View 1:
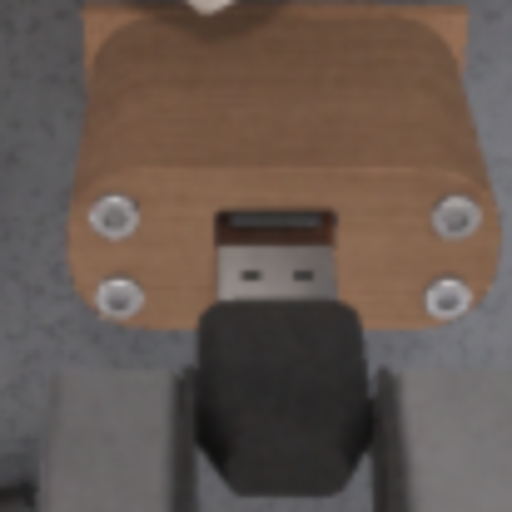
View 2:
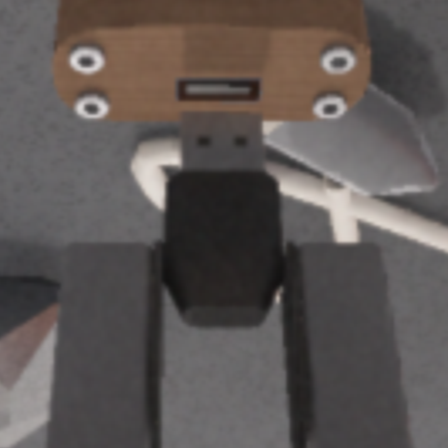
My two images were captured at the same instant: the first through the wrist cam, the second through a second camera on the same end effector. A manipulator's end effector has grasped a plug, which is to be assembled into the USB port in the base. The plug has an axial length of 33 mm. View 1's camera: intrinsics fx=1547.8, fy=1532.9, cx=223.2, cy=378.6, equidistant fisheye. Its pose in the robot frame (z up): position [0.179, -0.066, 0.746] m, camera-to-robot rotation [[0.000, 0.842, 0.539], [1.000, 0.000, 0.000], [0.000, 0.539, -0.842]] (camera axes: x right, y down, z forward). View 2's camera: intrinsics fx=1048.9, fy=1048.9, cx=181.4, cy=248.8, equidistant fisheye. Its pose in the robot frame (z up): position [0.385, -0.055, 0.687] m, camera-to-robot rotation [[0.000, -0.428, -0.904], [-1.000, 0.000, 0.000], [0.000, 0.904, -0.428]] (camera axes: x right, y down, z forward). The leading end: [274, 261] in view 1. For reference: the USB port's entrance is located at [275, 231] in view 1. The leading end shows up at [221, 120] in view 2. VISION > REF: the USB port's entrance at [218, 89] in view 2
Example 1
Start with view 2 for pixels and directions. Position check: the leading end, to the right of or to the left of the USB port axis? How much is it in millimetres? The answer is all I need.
0 mm
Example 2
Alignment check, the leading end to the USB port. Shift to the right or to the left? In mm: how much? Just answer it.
0 mm
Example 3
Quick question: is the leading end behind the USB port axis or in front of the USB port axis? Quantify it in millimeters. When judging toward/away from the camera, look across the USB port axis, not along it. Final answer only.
0 mm
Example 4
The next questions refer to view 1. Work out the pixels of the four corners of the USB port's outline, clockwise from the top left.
[217, 211], [334, 211], [332, 250], [217, 250]
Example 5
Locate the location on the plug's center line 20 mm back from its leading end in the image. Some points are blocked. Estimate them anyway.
[282, 382]
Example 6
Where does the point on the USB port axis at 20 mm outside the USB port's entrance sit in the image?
[280, 343]
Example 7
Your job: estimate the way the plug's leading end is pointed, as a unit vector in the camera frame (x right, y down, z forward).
[-0.01, -0.63, 0.77]
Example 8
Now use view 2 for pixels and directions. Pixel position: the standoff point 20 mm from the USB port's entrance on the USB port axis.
[221, 199]
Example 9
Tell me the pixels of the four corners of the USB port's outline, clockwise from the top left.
[177, 78], [261, 79], [259, 100], [177, 100]
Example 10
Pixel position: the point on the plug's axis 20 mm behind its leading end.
[222, 234]
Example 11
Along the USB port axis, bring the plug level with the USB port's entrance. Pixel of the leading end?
[220, 89]
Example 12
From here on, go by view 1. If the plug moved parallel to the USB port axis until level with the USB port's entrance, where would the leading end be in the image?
[273, 231]
